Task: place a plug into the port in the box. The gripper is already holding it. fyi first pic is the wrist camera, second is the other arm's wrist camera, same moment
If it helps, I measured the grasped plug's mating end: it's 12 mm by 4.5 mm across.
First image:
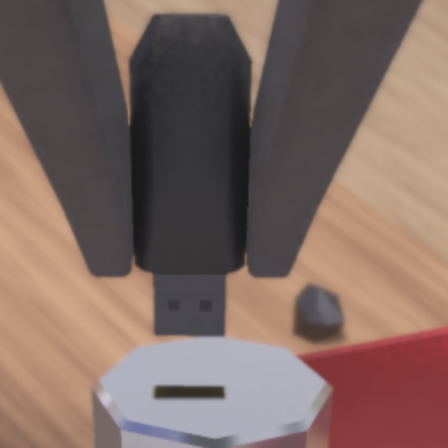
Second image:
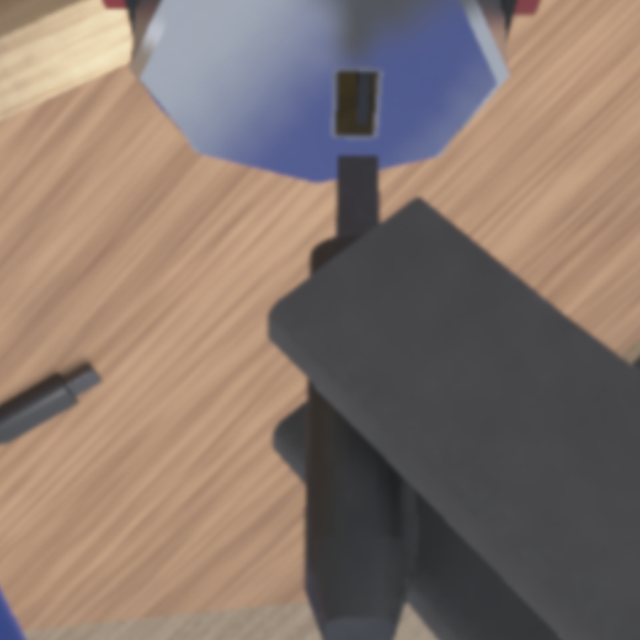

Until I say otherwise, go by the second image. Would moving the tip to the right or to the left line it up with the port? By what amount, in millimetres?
0.0 mm
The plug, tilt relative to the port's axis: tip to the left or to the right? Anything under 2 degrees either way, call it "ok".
ok
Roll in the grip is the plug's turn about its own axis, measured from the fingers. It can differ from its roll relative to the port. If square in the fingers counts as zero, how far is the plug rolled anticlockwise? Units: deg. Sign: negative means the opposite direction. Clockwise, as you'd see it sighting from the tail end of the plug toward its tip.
0
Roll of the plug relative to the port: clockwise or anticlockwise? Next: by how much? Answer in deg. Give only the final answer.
0 degrees
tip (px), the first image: (189, 331)
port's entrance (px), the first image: (189, 392)
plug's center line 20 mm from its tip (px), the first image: (190, 216)
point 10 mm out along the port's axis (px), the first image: (189, 340)
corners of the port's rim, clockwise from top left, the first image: (154, 386), (223, 386), (224, 398), (153, 398)
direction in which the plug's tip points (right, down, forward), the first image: [-0.01, 0.88, 0.48]
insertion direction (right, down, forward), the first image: [-0.01, 0.88, 0.48]
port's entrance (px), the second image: (356, 104)
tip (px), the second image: (356, 185)
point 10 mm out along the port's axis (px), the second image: (356, 174)
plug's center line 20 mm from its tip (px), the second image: (357, 345)
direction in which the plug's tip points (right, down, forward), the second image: [0.01, -0.81, 0.58]
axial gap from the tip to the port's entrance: 11.6 mm
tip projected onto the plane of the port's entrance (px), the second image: (356, 104)
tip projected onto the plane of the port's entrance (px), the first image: (189, 392)
